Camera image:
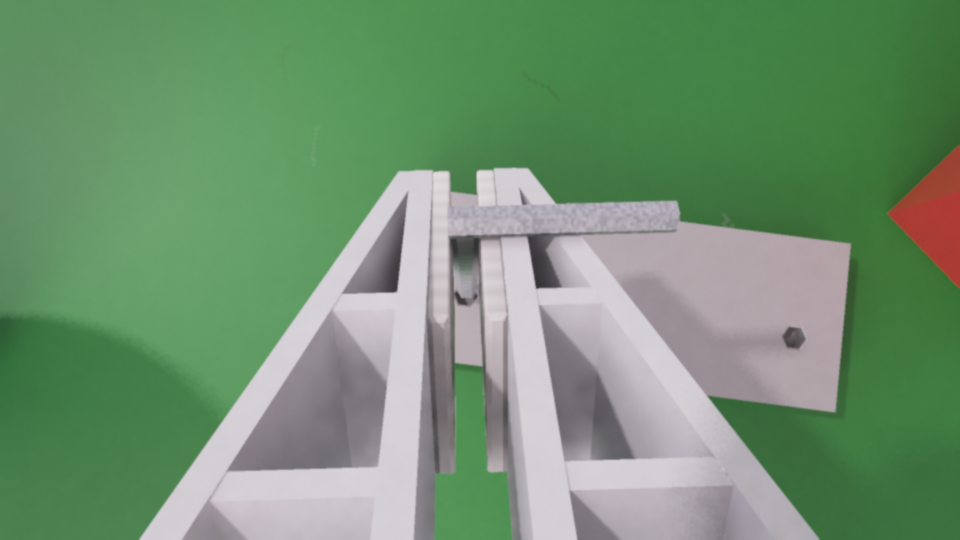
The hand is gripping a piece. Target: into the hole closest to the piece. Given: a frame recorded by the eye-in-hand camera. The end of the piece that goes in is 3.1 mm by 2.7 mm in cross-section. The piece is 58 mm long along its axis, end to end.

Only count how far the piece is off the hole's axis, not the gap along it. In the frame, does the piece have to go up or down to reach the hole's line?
It has to go down in the frame.
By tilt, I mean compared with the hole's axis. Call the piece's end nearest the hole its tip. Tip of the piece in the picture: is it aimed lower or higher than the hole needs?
lower
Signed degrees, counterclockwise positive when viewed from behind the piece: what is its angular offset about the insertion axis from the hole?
+9
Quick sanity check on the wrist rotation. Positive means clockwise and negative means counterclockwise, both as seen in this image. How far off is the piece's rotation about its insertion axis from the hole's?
-9°
